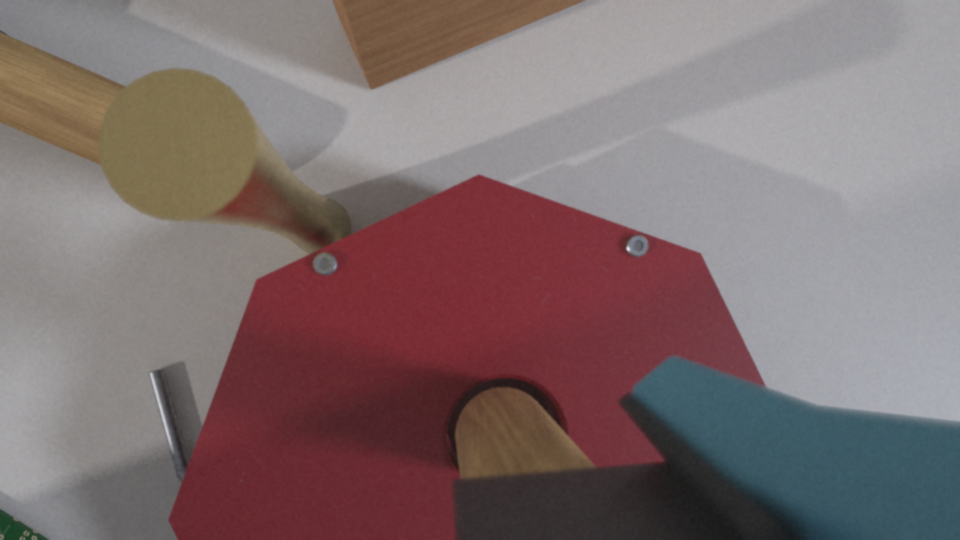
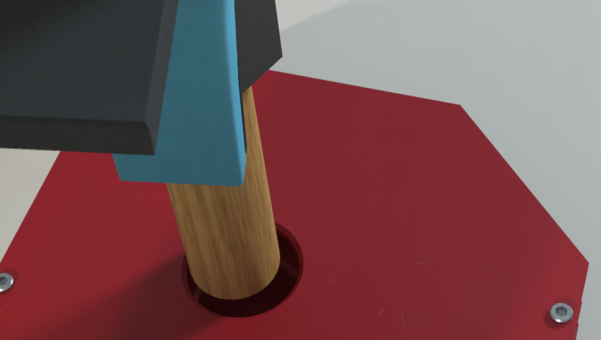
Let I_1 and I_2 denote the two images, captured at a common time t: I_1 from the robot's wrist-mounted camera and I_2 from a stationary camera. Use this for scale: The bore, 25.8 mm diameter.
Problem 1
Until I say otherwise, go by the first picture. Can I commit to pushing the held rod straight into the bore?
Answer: Yes. It's lined up and straight, so push it straight in.
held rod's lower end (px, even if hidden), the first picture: (501, 432)
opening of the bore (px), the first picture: (505, 437)
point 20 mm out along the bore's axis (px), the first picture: (518, 463)
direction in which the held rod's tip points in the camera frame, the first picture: [-0.07, 0.04, 1.00]
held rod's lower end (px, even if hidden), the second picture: (235, 265)
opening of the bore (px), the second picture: (242, 266)
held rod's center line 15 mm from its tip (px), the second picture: (227, 227)
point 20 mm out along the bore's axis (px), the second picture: (231, 214)
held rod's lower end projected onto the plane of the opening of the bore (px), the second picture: (235, 265)
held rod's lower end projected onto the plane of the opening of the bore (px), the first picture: (501, 432)
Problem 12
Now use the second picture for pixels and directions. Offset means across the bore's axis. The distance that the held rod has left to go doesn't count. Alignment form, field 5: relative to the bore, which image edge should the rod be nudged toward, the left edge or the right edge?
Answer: Right edge
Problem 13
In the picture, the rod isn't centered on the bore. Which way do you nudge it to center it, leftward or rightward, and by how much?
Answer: Rightward, 1.4 mm
